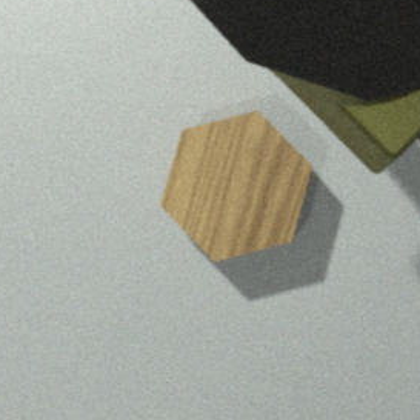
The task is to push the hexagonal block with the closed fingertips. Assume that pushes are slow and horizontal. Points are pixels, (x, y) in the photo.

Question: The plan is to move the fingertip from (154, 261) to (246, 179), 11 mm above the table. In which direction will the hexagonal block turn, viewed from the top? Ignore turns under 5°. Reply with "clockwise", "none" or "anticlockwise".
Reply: none
